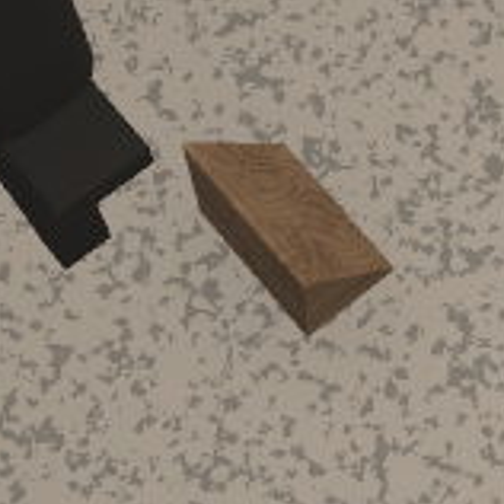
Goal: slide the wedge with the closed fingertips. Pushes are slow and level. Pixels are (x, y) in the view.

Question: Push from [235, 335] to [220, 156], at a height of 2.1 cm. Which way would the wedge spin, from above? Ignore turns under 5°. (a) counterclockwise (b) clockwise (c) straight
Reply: b
